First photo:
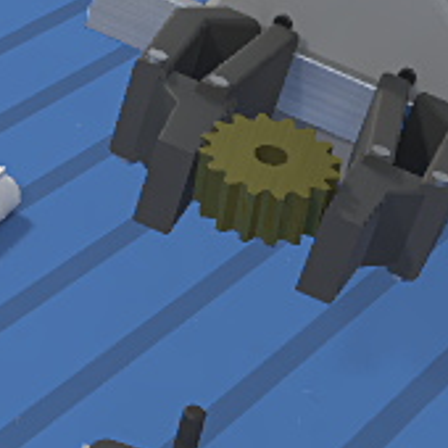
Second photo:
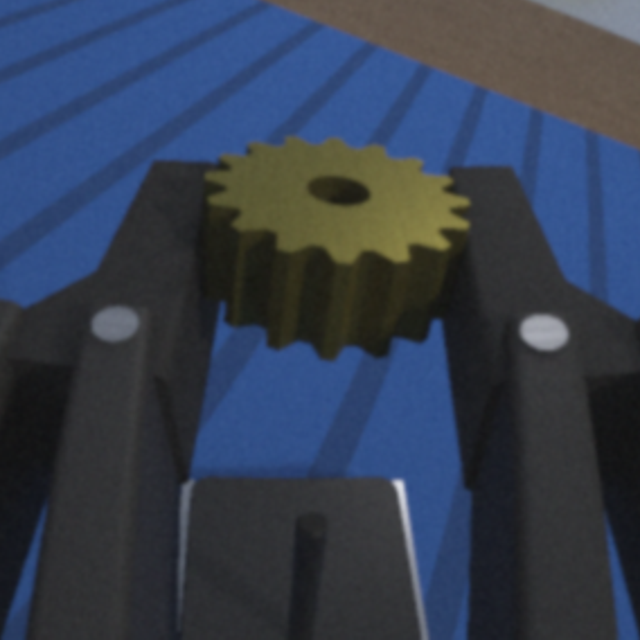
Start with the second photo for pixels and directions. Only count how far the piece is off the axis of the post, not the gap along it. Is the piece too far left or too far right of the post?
left

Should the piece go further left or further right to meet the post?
right

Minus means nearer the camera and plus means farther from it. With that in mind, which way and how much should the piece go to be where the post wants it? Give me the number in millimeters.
+1.9 mm

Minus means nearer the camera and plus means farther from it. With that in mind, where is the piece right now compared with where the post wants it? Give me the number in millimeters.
-1.9 mm

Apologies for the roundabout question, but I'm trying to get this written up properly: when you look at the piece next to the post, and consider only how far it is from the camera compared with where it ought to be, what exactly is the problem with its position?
It's too close to the camera

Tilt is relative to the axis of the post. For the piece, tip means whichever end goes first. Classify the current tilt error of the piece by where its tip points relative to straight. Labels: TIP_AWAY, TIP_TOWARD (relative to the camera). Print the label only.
TIP_TOWARD

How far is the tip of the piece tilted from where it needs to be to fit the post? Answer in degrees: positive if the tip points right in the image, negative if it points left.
-3°
